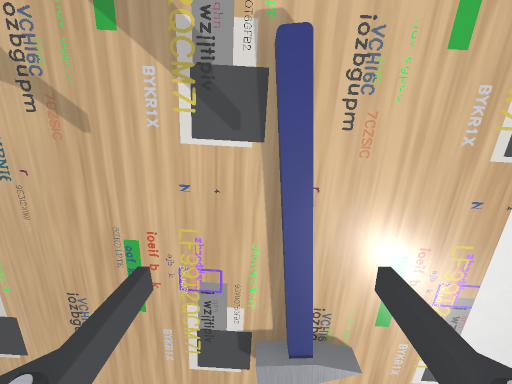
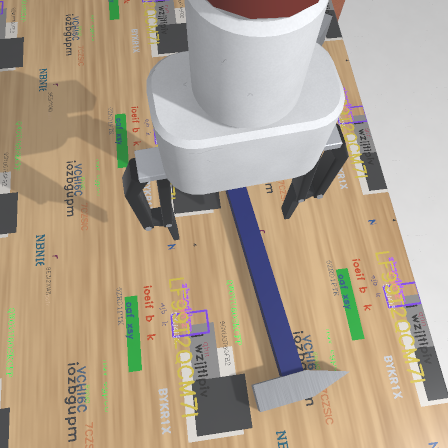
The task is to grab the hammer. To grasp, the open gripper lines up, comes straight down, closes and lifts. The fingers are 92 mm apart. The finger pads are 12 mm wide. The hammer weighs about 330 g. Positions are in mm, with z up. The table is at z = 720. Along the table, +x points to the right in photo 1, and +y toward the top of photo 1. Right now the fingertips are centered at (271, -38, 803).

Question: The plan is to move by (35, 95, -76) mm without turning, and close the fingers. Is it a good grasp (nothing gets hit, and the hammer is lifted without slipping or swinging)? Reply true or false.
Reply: false

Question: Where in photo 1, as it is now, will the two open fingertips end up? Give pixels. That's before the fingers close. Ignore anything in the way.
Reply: (244, 66) and (396, 63)

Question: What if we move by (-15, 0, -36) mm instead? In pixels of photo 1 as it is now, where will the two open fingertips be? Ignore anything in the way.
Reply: (154, 236) and (317, 236)

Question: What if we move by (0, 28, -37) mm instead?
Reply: (176, 189) and (350, 188)

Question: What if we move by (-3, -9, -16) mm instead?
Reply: (163, 272) and (351, 273)

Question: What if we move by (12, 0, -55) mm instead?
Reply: (210, 223) and (353, 222)

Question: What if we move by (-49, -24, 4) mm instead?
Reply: (42, 329) and (255, 331)

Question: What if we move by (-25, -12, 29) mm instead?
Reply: (32, 373) and (334, 377)
